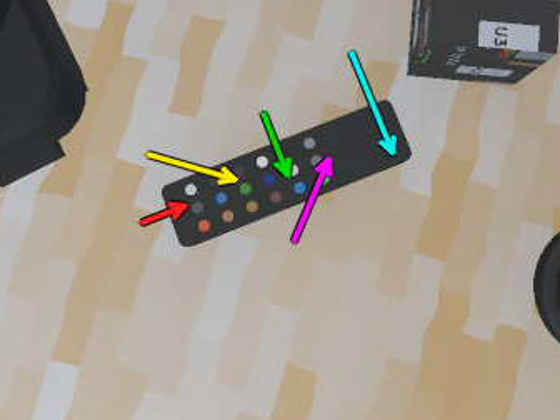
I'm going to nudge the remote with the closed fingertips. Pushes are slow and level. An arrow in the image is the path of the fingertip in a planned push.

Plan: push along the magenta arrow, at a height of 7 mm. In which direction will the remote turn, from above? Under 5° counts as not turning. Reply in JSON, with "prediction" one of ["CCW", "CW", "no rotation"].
{"prediction": "CCW"}
